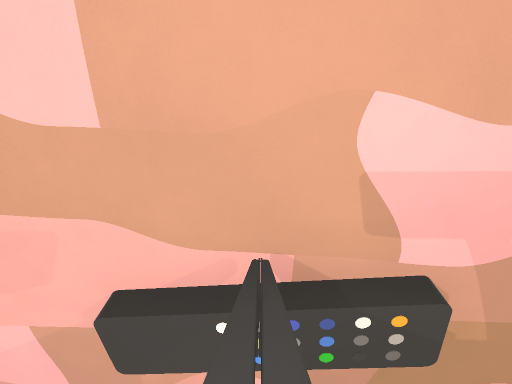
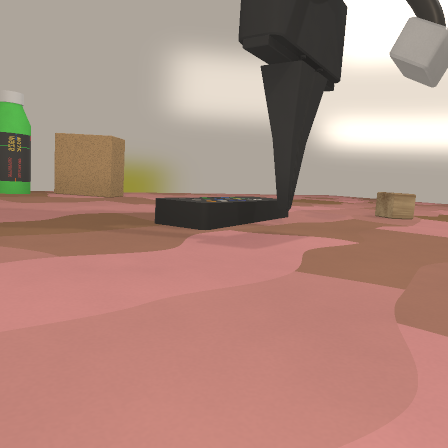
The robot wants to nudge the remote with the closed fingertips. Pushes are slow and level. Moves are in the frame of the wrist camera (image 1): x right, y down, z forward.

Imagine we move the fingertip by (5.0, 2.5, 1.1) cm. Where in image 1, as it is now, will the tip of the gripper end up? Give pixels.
(367, 312)

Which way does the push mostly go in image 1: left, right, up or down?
right

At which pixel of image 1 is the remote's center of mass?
(267, 327)

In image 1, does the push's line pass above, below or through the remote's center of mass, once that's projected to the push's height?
Above it

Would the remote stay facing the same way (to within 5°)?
No.

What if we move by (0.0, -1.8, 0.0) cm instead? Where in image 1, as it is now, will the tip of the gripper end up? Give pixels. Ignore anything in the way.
(260, 224)

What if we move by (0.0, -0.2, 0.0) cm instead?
(260, 260)
